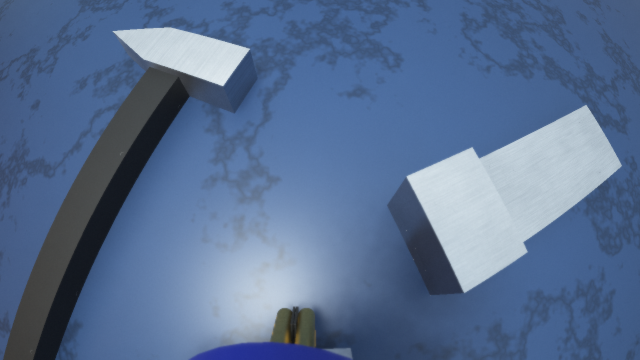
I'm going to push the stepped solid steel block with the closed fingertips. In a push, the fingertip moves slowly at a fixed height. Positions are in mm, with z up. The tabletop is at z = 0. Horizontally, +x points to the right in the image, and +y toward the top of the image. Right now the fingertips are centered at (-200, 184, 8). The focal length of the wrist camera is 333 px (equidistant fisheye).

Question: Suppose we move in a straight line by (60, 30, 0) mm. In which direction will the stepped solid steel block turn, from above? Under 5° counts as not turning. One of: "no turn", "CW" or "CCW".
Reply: no turn
